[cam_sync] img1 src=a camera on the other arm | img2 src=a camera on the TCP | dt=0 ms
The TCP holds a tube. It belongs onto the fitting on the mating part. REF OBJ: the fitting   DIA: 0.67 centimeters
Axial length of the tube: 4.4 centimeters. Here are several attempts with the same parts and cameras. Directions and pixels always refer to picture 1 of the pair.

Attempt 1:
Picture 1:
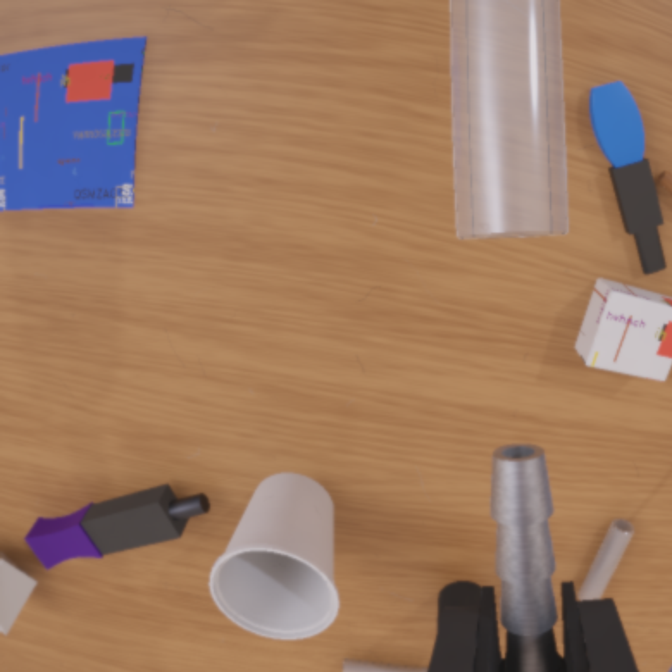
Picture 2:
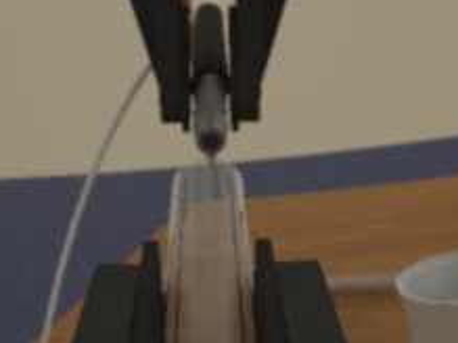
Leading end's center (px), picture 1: (512, 236)
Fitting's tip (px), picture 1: (518, 452)
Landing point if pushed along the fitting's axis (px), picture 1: (523, 459)

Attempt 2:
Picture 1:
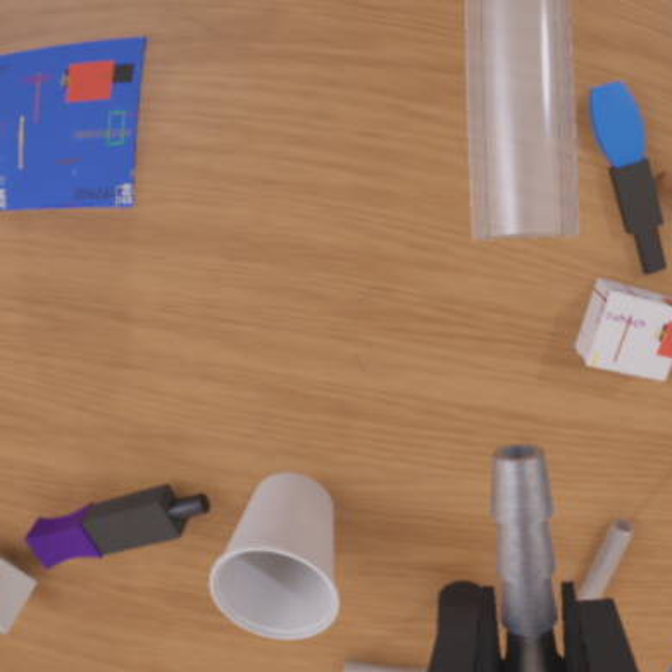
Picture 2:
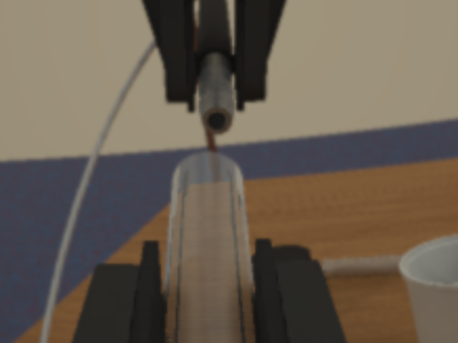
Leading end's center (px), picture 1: (525, 237)
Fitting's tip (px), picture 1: (518, 452)
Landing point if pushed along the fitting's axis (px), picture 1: (535, 449)

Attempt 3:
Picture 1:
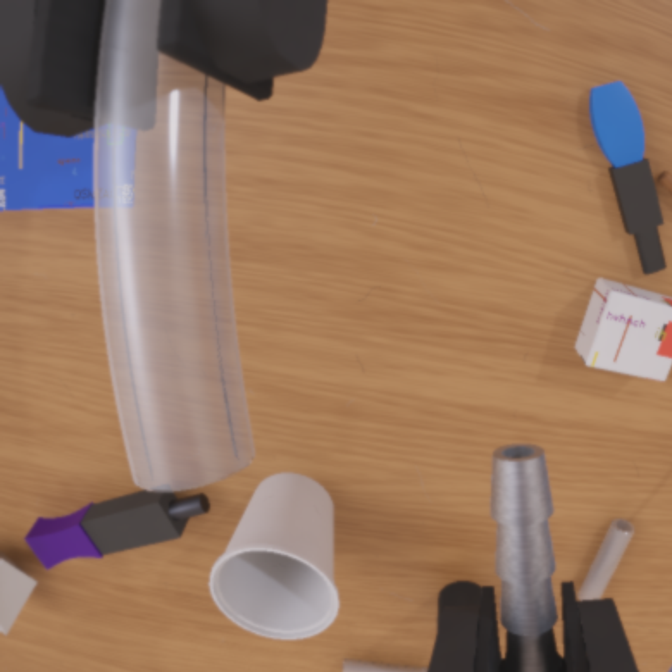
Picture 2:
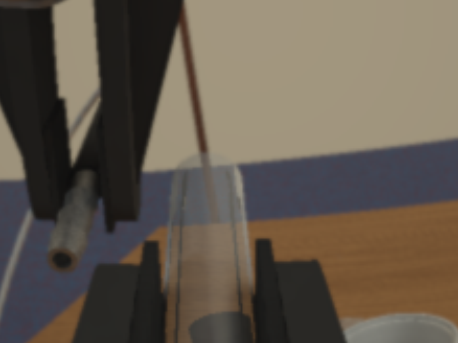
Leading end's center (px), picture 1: (195, 468)
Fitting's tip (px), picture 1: (518, 452)
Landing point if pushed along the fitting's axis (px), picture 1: (214, 543)

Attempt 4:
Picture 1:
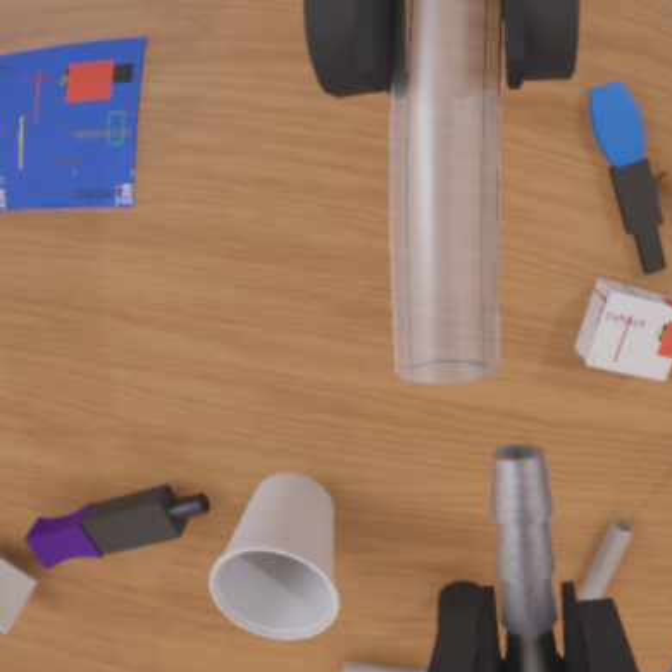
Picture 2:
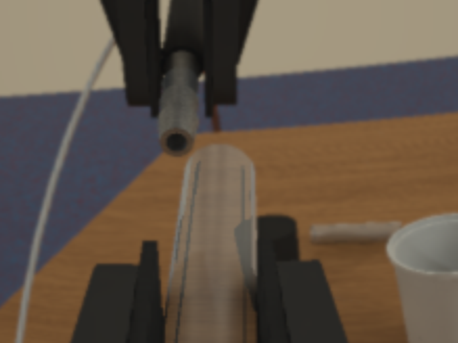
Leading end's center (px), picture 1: (447, 371)
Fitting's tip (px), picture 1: (518, 452)
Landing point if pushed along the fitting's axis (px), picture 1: (454, 454)

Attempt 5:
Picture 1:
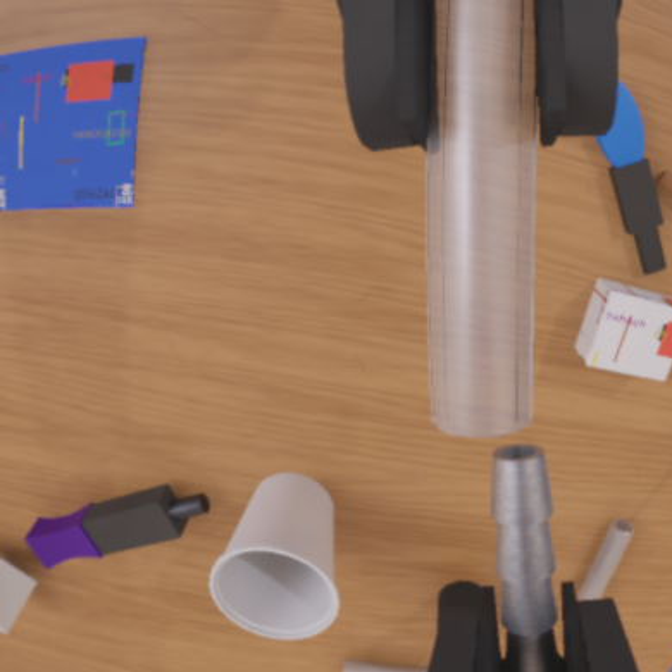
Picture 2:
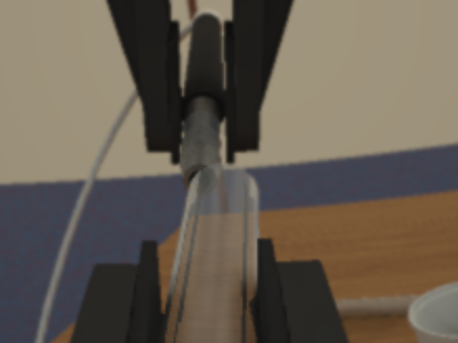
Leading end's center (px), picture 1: (481, 421)
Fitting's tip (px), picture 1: (518, 452)
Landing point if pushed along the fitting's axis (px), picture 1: (484, 451)
